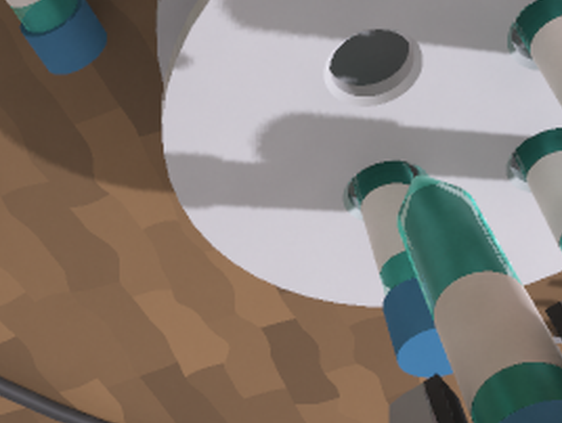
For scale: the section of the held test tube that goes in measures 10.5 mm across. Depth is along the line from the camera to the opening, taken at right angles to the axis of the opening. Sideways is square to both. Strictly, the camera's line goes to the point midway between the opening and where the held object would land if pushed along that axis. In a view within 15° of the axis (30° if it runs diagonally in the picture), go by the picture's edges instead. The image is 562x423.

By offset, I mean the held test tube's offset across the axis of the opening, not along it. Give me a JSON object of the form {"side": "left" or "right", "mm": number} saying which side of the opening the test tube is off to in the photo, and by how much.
{"side": "right", "mm": 0.7}
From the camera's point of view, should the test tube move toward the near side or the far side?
Toward the near side.
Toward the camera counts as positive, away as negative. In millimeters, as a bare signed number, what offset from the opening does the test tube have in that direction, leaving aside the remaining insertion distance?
-3.4
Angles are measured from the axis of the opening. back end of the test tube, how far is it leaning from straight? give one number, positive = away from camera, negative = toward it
-16°
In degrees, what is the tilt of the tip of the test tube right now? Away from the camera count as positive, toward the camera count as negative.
+16°
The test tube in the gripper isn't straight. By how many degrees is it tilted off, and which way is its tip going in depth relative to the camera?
16°, tip away from the camera
